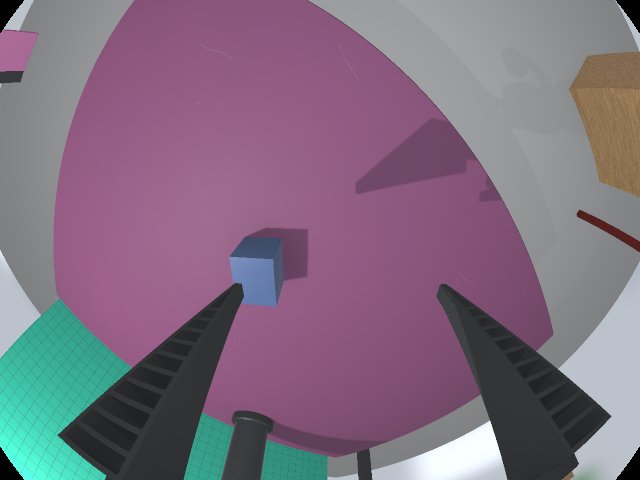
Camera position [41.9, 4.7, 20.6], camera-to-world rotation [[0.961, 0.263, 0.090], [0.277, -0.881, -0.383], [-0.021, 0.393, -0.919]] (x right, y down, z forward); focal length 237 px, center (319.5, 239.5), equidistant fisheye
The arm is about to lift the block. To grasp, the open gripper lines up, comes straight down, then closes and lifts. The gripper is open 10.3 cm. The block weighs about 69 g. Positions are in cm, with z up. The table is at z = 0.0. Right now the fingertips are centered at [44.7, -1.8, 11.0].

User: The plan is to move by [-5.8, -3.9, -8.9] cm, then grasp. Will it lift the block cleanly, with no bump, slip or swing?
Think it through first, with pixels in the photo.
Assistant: Open fingertips: [209, 250] and [318, 253]
Their height above the table: 2.1 cm
Way in: clear.
The fingers overlap it by 2.2 cm from their tips.
Width at the pads: 3.7 cm
Once gripped, the pads press on it head-on.
Weight: about 69 g
Center of mass: [259, 270], 1.9 cm horizontally from the middle of where it's gripped
The pads can hold that.
Answer: Yes.
